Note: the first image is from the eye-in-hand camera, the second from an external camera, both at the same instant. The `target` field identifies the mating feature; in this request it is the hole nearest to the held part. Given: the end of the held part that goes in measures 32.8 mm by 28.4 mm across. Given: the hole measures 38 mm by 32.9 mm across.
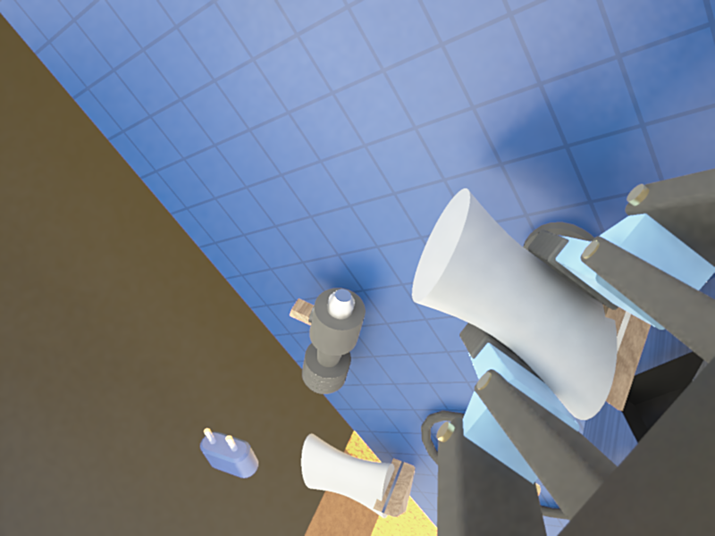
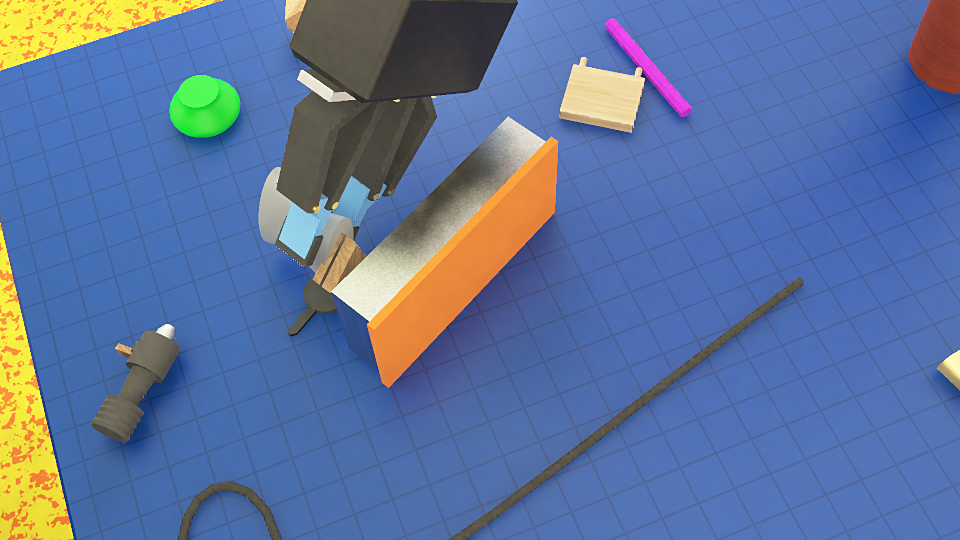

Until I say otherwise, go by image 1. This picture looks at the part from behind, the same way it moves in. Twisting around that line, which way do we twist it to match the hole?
Clockwise.

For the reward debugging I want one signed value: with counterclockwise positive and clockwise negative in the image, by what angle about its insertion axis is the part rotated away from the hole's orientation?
17.0°

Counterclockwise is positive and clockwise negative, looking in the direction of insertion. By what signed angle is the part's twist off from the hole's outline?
+17.0°
